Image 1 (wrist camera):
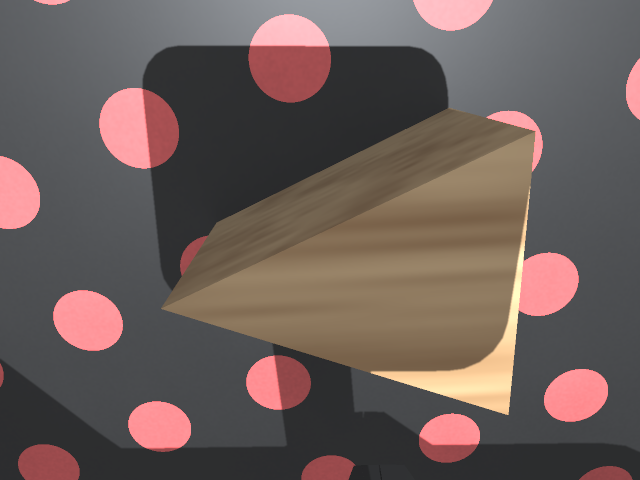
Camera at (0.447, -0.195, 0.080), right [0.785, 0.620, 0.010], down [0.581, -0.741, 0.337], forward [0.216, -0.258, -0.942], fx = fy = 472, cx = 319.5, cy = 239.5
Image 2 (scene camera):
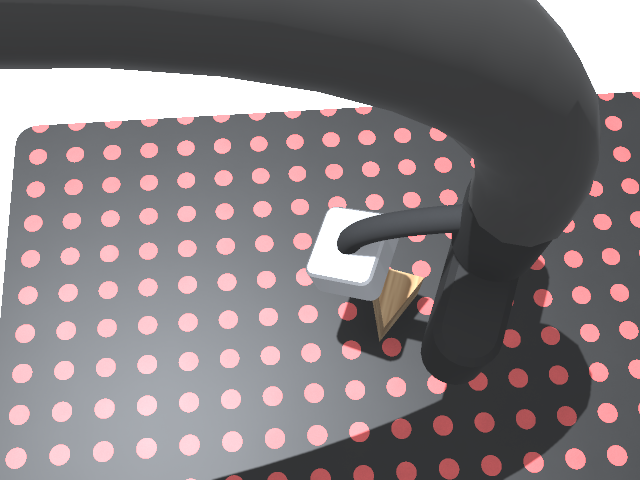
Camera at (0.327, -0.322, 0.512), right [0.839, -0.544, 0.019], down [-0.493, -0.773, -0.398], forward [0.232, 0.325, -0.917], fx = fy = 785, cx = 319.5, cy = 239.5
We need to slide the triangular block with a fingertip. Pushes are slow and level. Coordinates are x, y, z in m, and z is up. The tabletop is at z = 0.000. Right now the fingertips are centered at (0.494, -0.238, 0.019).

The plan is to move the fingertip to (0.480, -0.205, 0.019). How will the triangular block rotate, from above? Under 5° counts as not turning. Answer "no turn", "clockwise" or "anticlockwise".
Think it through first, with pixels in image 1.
The push goes from (378, 475) to (453, 286).
In image 1, it goes mostly up.
The center of mass is at (381, 245). Projected to the push's height, it's at (384, 254).
The push's line passes right of the center of mass.
Pushing up, right of the center of mass, turns it counterclockwise.
Answer: anticlockwise
